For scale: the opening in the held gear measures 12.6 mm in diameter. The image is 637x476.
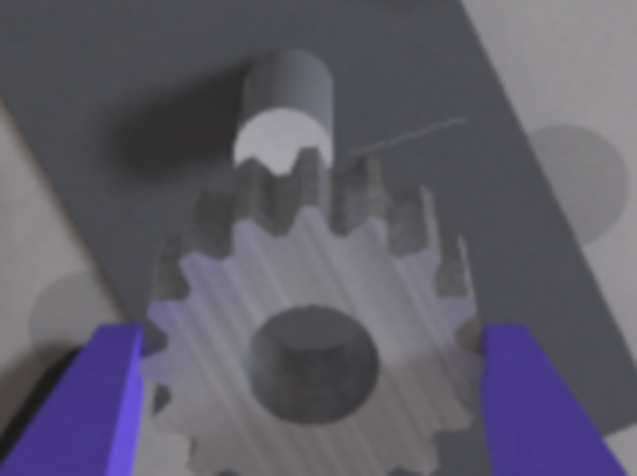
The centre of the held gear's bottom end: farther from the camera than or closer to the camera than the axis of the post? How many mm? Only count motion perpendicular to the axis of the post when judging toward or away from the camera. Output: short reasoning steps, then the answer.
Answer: Leading end at [311, 294], post at [283, 154]
Gap along the axis ≈ 45.5 mm
Pushed straight on, it lands at [318, 128]
Its miss has a component of 28.1 px closer to the camera
Scale that way ≈ 7.49 px/mm
Offset = 28.1 / 7.49 = 3.8 mm
Final answer: 3.8 mm closer
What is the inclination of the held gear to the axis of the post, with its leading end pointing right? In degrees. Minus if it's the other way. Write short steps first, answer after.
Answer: Leading end at [311, 294]
10 mm back along its center line: [311, 342]
If it were straight, that would be at [309, 342]
The difference has a component of 1.9 px right
At about 10.57 px/mm, that's 1.9 / 10.57 = 0.2 mm
Its tail end leans asin(0.2 / 10) = 1° that way, so its leading end points left
Final answer: -1
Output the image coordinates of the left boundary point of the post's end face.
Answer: [234, 151]
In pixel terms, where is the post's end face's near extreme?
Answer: [286, 109]
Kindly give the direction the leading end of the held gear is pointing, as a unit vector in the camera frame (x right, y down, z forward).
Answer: [0.00, -0.33, 0.94]
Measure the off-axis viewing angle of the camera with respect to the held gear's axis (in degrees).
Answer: 27
